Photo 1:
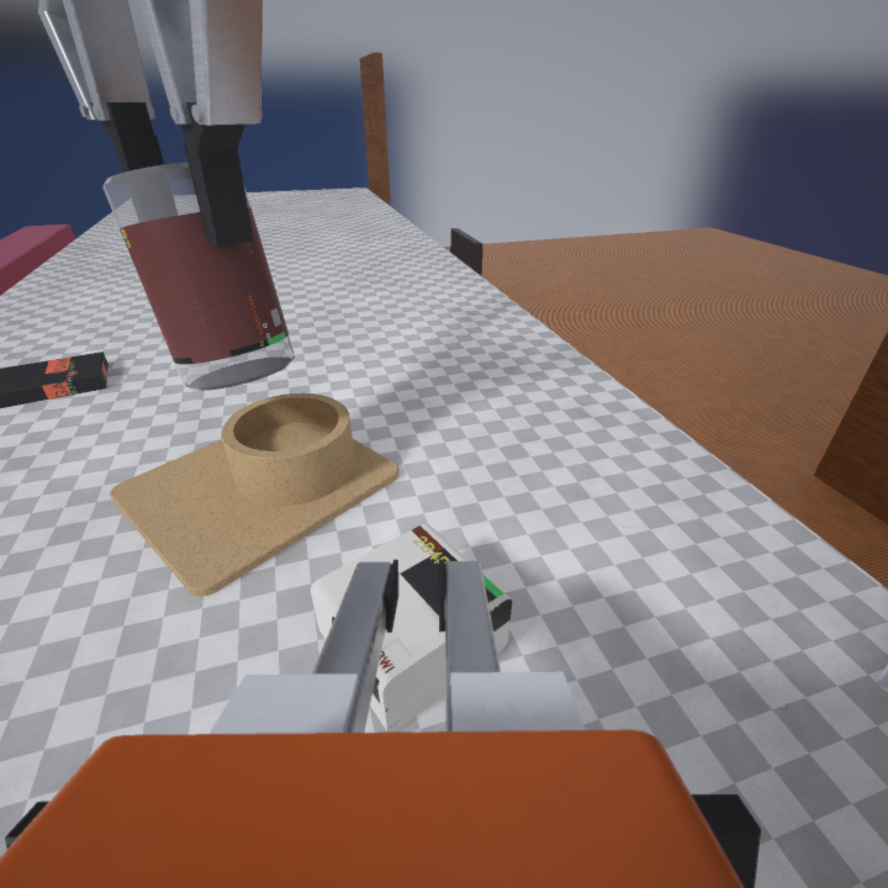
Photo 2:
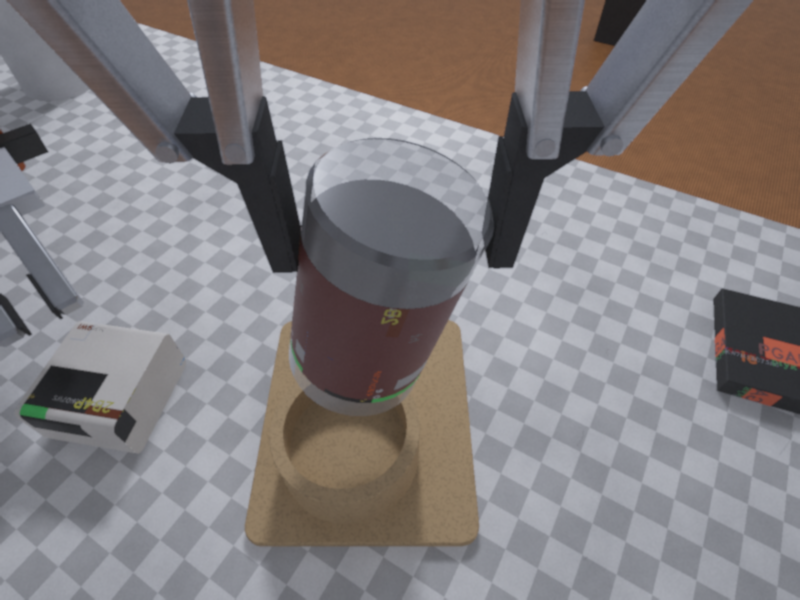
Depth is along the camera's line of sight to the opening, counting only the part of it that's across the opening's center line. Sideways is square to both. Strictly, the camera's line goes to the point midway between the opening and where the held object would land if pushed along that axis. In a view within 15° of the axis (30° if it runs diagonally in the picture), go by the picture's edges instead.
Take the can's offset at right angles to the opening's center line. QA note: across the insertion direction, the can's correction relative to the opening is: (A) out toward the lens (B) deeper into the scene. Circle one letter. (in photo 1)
B

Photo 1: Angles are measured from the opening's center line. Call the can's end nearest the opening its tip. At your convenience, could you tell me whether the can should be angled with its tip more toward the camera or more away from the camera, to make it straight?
Away

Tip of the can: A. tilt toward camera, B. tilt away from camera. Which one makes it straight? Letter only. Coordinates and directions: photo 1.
B

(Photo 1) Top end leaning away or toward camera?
away

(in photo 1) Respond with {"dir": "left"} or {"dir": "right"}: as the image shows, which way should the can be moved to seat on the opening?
{"dir": "right"}

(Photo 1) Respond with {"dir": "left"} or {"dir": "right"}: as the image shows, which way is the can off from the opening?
{"dir": "left"}

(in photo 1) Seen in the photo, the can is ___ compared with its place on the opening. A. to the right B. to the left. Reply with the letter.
B

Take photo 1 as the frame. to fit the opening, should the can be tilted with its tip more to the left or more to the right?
left

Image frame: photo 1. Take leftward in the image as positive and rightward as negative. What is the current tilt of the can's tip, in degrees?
-6°
